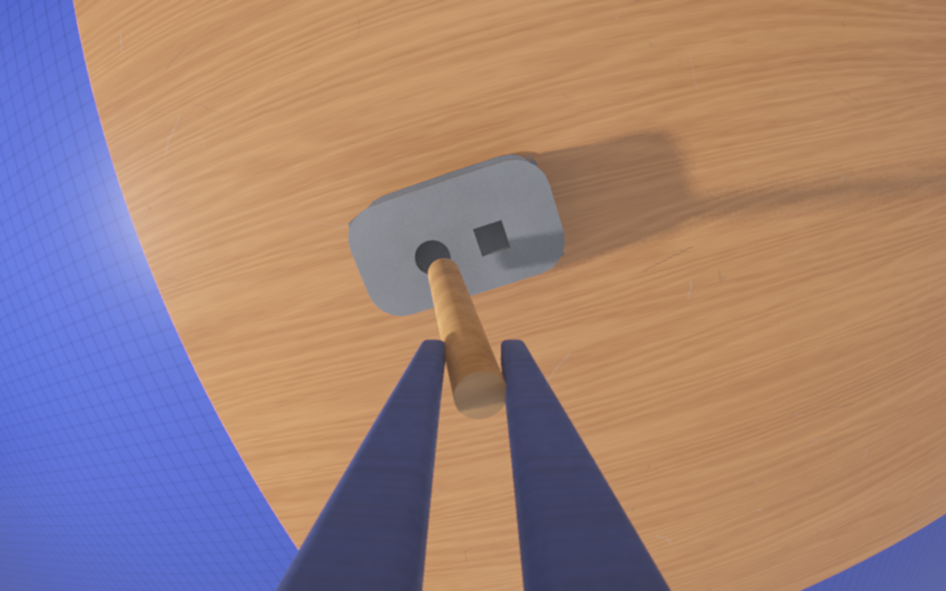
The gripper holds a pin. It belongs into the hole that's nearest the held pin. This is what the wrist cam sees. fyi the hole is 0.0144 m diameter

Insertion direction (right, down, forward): [0.00, -0.33, 0.94]
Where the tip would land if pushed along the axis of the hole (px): (445, 265)

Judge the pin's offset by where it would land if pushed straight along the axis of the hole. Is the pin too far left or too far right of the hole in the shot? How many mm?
Right, 6 mm

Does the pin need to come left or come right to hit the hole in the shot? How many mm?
Left, 6 mm
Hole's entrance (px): (432, 257)

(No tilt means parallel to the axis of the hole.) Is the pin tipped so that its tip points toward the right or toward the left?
Its tip points toward the left.
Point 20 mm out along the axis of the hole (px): (428, 272)
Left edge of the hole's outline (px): (414, 253)
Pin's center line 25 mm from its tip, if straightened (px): (439, 296)
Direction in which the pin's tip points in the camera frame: [-0.14, -0.34, 0.93]

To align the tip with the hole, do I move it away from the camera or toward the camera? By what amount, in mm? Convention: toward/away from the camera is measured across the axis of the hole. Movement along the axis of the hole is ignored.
2 mm toward

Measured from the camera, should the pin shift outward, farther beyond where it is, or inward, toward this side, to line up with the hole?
Inward
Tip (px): (443, 273)
